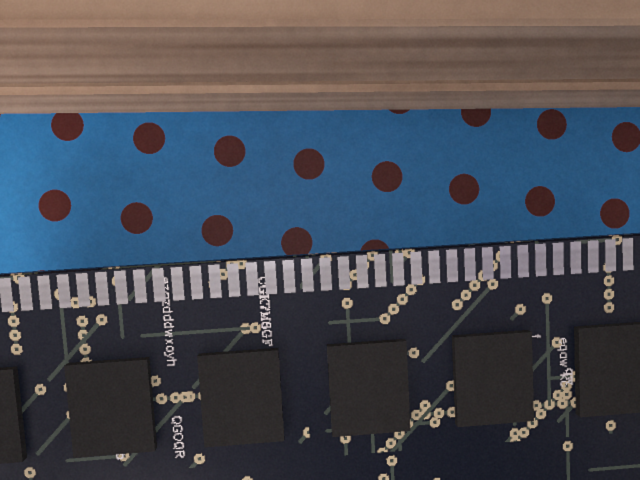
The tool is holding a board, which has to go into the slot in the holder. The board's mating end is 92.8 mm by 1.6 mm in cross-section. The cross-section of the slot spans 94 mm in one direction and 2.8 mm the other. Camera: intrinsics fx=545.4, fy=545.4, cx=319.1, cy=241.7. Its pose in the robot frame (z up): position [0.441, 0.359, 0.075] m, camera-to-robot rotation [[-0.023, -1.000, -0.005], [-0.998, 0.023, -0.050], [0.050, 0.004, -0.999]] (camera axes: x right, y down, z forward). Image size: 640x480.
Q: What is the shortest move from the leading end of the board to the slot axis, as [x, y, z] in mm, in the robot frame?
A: [0.0, 3.7, 3.1]
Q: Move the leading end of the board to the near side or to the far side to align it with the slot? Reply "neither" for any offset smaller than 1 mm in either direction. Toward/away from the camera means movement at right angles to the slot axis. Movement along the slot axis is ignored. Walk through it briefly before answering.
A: Leading end at [327, 253], slot at [290, 87]
Gap along the axis ≈ 17.4 mm
Pushed straight in, it lands at [324, 94]
Its miss has a component of 8.1 px to the far side
Scale that way ≈ 2.54 px/mm
Offset = 8.1 / 2.54 = 3.2 mm
Answer: near side
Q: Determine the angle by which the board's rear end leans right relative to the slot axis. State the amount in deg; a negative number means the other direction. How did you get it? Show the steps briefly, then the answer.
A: Leading end at [327, 253]
20 mm back along its center line: [337, 428]
If it were straight, that would be at [331, 434]
The difference has a component of 6.6 px right
At about 8.93 px/mm, that's 6.6 / 8.93 = 0.7 mm
Its rear end leans asin(0.7 / 20) = 2° that way, so its leading end points left
Answer: 2
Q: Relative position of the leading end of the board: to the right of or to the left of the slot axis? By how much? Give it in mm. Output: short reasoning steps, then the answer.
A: Leading end at [327, 253], slot at [290, 87]
Gap along the axis ≈ 17.4 mm
Pushed straight in, it lands at [324, 94]
Its miss has a component of 33.1 px right
Scale that way ≈ 9.34 px/mm
Offset = 33.1 / 9.34 = 3.5 mm
Answer: right, 3.5 mm
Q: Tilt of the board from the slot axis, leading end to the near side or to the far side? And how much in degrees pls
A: near side, 5°
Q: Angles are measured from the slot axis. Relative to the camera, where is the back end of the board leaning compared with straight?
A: Away from the camera
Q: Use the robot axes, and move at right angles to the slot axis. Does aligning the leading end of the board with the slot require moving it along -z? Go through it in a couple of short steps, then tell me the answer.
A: Move right ≈ -3.5 mm, along [0.00, -1.00, 0.04]
Move to the far side ≈ -3.2 mm, along [0.00, -0.04, -1.00]
z: -3.5 × 0.04 + -3.2 × -1.0 = 3.1 mm
Answer: no
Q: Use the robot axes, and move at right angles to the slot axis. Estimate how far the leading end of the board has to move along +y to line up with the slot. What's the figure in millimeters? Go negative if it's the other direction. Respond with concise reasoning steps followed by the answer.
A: Move right ≈ -3.5 mm, along [0.00, -1.00, 0.04]
Move to the far side ≈ -3.2 mm, along [0.00, -0.04, -1.00]
y: -3.5 × -1.0 + -3.2 × -0.04 = 3.6 mm
Answer: 3.6
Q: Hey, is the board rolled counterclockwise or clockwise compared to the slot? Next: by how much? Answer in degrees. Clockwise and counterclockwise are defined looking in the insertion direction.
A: 0°
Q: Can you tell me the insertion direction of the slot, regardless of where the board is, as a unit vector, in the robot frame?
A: [1.00, 0.00, 0.00]
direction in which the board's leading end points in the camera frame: [-0.06, -0.99, -0.09]
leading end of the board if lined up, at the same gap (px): [294, 254]
